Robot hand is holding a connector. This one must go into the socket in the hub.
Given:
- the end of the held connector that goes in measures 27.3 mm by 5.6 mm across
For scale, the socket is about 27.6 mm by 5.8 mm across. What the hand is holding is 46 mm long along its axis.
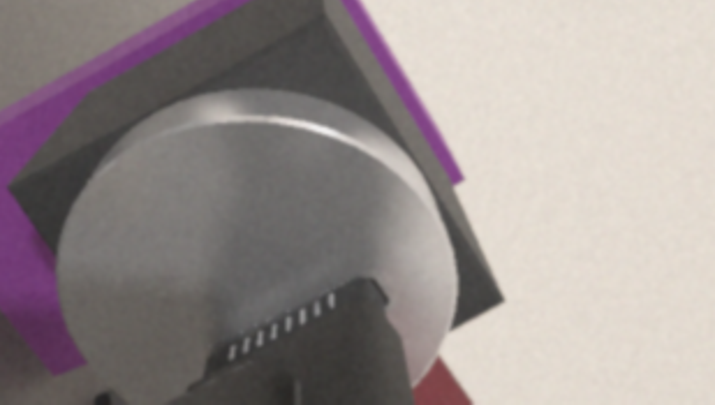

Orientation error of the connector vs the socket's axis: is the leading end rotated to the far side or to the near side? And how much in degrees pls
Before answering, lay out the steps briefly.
If it were straight, the connector would be seen about 34° from end-on
It's seen about 33° from end-on
Its rear end leans 34 - 33 = 1° to the near side, so its leading end points to the far side
Final answer: 1° to the far side

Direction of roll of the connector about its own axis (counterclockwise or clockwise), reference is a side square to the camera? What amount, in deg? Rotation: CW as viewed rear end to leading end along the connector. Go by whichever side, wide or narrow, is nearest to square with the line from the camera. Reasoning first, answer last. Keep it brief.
Across its leading end, its midline runs from [214, 372] to [376, 287]
Square to the camera, that would run from [196, 328] to [390, 333]
So it's rolled about 35° counterclockwise
Final answer: 35° counterclockwise

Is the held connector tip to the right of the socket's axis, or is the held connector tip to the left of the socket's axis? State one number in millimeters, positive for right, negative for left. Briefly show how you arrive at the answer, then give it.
Leading end at [293, 332], socket at [298, 330]
Gap along the axis ≈ 2.7 mm
Pushed straight in, it lands at [293, 323]
Its miss has a component of 5.7 px left
Scale that way ≈ 6.98 px/mm
Offset = 5.7 / 6.98 = 0.8 mm
Final answer: -0.8

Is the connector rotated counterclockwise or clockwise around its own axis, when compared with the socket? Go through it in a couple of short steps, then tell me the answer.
Across its leading end, its midline runs from [214, 372] to [376, 287]
Matched to the socket, that would run from [211, 369] to [378, 291]
So it's rolled about 3° counterclockwise
Final answer: Counterclockwise

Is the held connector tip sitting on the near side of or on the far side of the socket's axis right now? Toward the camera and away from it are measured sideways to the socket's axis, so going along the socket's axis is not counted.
Near side

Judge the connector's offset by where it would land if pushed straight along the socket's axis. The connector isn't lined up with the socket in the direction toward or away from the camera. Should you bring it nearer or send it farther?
Farther
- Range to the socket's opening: 12.4 cm
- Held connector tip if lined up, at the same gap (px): [298, 340]
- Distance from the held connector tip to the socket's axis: 1.6 mm
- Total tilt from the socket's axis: 1°
